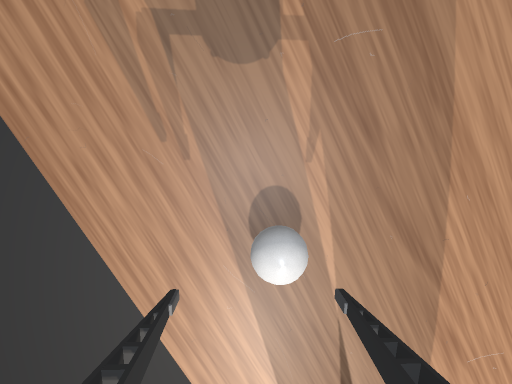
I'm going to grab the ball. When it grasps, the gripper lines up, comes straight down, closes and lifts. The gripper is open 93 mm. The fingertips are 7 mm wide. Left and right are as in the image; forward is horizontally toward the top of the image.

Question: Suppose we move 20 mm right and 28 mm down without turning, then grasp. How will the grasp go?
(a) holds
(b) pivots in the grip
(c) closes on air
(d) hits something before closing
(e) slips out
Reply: c
